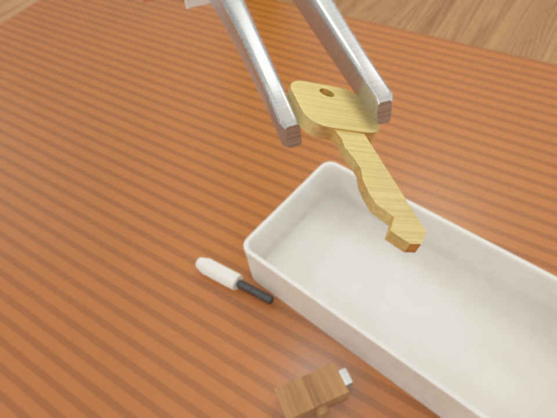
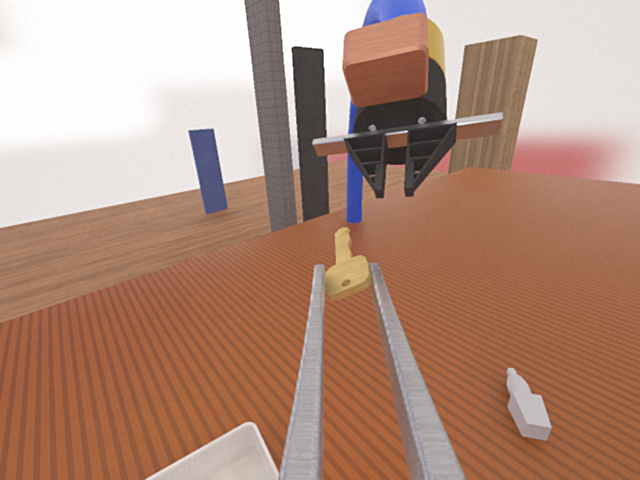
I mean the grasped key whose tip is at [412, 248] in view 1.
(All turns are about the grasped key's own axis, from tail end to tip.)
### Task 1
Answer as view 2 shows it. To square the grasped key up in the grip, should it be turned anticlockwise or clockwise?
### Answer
Clockwise
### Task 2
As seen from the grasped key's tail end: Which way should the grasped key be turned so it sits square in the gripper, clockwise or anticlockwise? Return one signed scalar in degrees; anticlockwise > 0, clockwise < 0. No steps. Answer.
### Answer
-26
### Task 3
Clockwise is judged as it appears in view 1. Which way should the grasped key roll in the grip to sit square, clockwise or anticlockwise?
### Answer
Anticlockwise
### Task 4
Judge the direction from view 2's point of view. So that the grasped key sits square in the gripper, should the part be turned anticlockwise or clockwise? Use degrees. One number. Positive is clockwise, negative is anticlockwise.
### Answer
26
